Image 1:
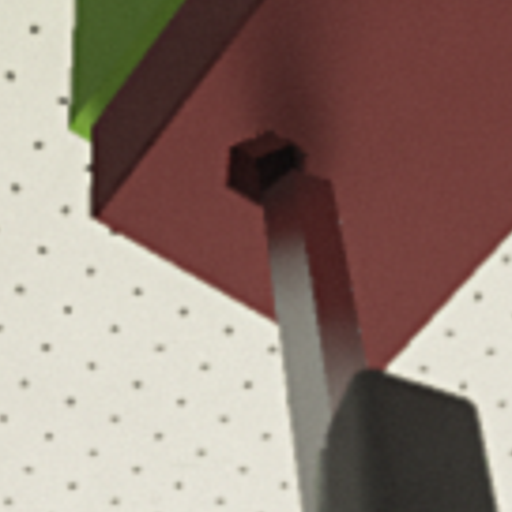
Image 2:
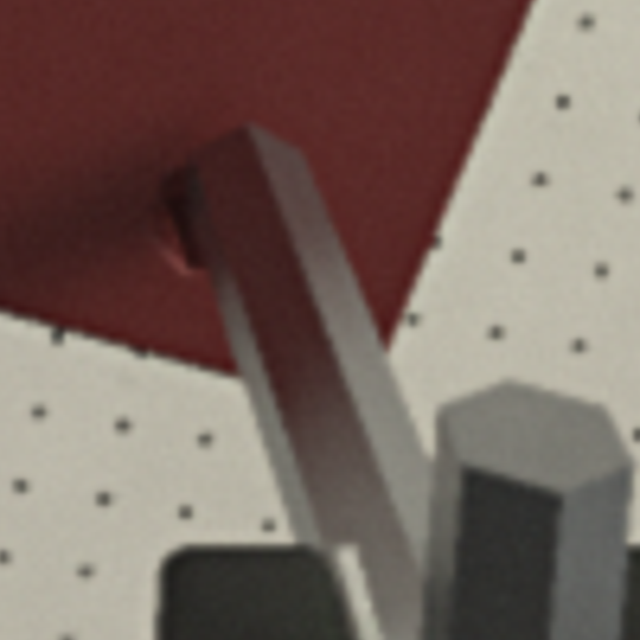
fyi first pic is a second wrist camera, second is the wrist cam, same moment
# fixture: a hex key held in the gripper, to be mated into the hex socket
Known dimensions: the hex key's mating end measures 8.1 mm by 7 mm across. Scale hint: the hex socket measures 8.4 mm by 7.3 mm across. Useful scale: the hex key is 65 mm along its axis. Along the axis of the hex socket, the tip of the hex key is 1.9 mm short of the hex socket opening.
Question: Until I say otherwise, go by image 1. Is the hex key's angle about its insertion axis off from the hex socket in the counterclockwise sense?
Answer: Yes.

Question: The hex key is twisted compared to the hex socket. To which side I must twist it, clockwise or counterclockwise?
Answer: Clockwise

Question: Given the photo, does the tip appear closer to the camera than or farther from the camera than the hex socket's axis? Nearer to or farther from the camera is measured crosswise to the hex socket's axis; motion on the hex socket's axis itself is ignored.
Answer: Farther

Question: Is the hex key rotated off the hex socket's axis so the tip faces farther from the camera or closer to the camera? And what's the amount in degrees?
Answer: 0 degrees

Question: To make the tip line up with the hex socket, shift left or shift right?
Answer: Left

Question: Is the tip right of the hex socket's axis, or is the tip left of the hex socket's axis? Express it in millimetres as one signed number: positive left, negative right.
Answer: -3

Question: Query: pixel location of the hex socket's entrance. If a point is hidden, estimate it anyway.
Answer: [265, 168]

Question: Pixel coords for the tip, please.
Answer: [299, 202]

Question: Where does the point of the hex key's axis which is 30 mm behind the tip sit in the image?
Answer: [328, 382]

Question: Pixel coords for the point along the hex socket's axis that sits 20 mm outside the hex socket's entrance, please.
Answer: [280, 280]

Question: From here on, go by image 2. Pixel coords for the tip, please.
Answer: [242, 176]

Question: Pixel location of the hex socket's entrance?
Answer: [210, 217]

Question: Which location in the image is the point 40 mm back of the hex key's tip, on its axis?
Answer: [387, 569]

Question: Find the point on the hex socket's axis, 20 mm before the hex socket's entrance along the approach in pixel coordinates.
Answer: [269, 392]

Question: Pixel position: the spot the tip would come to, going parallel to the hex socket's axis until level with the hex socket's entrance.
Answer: [237, 162]

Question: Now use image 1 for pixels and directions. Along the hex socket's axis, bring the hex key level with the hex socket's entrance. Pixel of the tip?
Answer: [298, 192]

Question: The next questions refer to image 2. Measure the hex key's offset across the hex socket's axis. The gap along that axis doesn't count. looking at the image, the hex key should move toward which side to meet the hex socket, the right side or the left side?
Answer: the left side

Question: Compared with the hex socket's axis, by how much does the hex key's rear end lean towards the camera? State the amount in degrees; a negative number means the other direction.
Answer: 0
